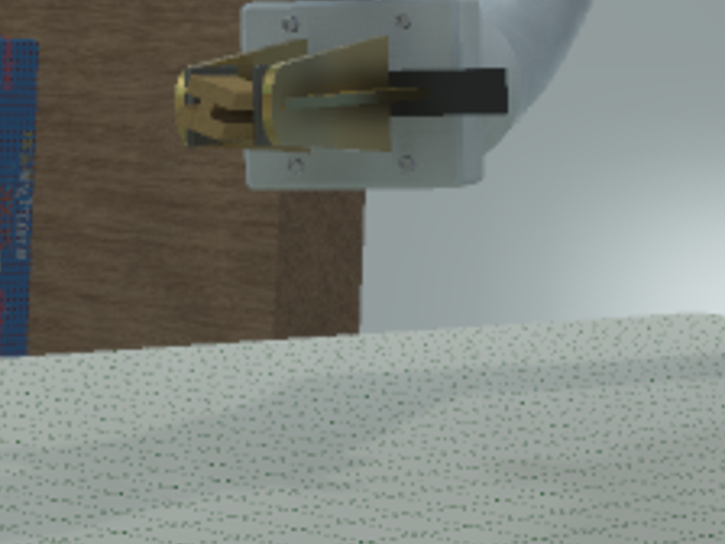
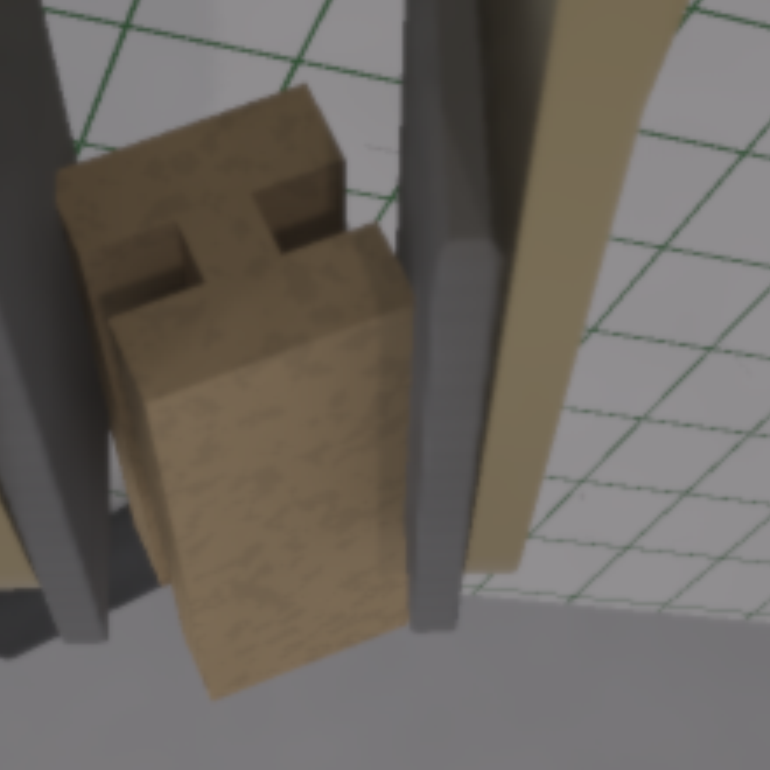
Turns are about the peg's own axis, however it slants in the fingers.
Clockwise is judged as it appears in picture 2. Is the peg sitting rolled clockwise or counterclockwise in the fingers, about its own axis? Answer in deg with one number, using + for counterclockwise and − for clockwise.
21
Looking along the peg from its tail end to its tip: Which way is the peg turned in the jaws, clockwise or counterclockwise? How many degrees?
Counterclockwise, 21°
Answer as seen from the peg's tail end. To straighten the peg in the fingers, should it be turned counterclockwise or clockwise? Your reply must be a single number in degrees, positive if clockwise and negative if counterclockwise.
21
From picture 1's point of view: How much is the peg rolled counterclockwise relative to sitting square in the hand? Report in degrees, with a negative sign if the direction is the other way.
-21
